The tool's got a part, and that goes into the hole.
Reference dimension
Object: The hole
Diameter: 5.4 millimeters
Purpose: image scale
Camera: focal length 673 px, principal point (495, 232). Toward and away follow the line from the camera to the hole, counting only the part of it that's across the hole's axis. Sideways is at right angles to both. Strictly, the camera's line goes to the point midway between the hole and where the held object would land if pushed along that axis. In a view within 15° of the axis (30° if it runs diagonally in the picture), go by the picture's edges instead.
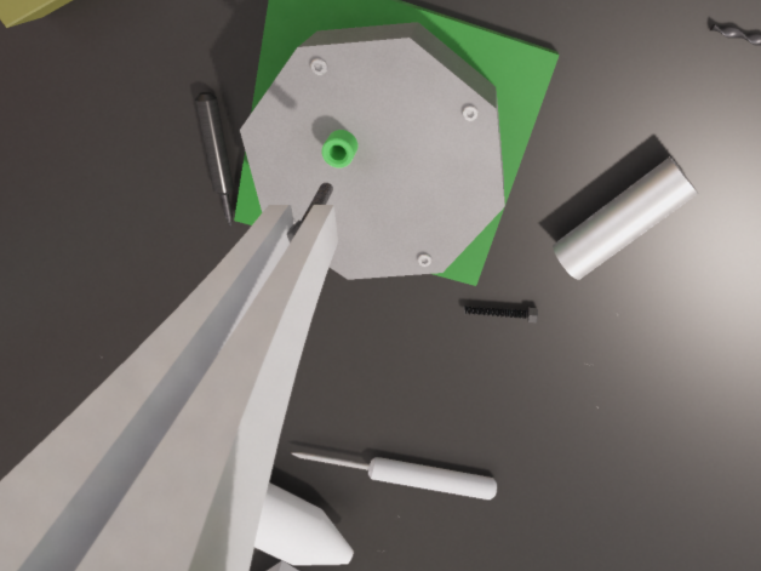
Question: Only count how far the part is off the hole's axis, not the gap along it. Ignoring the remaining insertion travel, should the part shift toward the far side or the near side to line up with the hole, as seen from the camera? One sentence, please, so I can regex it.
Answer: It should shift toward the near side.
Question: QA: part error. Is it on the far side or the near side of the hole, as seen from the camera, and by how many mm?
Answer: Far side, 2.5 mm
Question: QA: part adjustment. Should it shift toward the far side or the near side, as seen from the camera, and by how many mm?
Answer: Near side, 2.5 mm
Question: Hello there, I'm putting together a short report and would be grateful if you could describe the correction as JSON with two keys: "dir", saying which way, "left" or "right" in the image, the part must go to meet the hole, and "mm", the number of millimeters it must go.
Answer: {"dir": "left", "mm": 2.3}
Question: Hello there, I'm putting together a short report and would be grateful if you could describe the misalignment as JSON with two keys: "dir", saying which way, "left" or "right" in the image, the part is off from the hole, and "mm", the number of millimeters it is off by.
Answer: {"dir": "right", "mm": 2.3}
